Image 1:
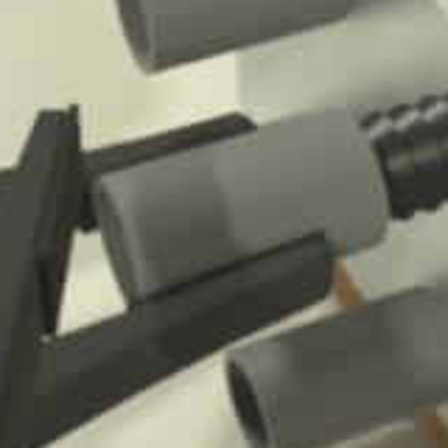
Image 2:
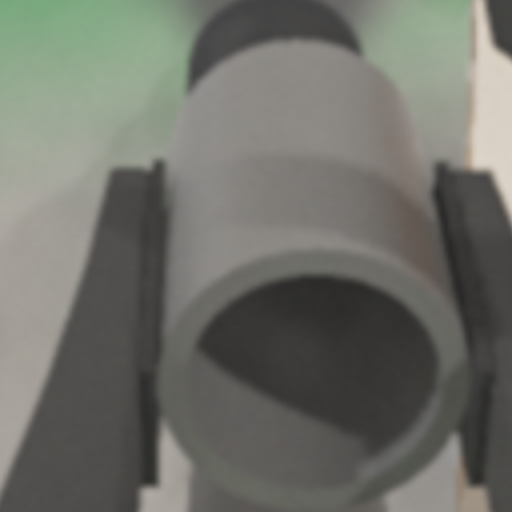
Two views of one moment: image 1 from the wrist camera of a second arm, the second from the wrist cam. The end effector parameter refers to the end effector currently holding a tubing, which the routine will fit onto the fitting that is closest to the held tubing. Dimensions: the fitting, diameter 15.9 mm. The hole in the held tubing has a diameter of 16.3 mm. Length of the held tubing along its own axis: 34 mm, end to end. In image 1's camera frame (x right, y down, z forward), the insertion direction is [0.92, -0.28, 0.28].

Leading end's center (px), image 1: x=355, y=177
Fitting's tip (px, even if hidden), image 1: x=362, y=174
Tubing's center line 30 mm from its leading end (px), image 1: x=147, y=242
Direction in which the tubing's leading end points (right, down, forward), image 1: [0.92, -0.28, 0.28]
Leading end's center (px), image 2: x=294, y=153
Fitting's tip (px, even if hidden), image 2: x=282, y=157
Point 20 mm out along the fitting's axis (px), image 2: x=290, y=279
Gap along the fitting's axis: 0.2 cm
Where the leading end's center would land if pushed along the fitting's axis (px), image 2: x=293, y=144
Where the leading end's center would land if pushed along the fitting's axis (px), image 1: x=366, y=173

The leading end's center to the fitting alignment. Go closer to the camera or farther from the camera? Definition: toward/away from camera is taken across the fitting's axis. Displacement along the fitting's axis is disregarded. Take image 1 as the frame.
Farther

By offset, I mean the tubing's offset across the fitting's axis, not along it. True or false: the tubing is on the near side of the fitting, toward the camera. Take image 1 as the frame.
True

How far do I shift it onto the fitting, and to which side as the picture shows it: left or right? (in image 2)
1 mm to the left

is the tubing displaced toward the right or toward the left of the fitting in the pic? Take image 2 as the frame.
toward the right
